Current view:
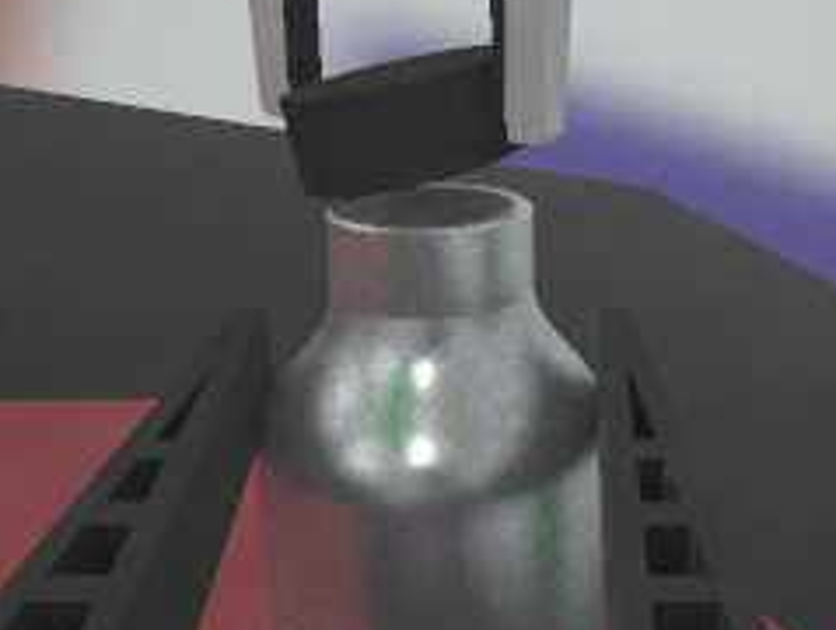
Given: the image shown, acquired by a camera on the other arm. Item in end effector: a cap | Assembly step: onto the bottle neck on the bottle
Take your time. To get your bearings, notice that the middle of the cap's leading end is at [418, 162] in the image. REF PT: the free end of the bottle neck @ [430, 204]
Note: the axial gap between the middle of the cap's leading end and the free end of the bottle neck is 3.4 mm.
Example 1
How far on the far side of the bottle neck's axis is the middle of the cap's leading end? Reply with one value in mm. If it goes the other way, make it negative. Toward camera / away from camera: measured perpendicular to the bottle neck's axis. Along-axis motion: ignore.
11.8

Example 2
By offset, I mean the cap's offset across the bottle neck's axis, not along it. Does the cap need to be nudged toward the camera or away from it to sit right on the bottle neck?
Toward it

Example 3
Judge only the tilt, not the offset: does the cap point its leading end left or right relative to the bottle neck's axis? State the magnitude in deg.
right, 12°

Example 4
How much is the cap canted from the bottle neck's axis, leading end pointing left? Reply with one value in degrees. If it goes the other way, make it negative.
-12

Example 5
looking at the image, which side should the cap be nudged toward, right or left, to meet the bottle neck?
right

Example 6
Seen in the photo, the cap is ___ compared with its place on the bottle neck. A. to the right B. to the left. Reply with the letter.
B
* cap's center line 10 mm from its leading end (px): [400, 92]
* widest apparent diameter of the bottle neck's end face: 198 px
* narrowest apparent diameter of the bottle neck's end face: 45 px
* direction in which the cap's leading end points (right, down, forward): [0.20, 0.94, 0.26]
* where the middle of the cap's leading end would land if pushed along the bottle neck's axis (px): [418, 185]
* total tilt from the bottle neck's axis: 12°
